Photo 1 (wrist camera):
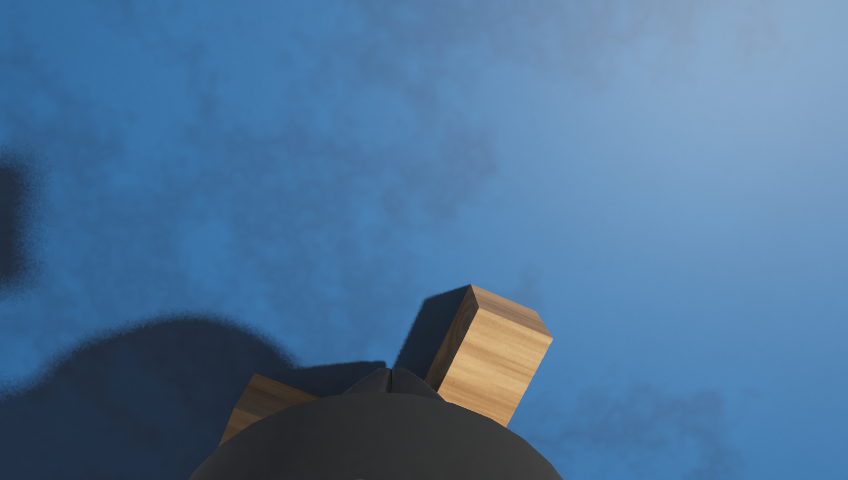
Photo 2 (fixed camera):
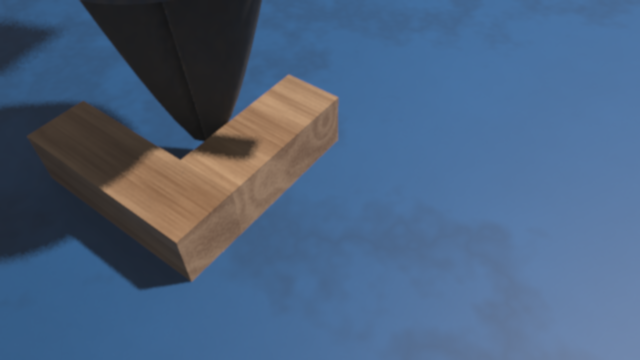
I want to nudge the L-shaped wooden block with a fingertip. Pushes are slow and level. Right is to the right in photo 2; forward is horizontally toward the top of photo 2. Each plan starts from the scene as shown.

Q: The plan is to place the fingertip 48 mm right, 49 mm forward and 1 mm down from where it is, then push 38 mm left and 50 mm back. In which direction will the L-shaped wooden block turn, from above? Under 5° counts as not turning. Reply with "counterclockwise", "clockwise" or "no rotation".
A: no rotation

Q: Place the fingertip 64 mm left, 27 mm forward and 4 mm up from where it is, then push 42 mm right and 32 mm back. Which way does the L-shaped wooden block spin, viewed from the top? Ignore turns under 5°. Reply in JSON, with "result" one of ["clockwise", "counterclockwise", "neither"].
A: {"result": "neither"}

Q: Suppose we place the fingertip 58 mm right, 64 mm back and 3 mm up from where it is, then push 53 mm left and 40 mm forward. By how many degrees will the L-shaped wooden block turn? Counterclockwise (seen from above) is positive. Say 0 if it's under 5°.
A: 0
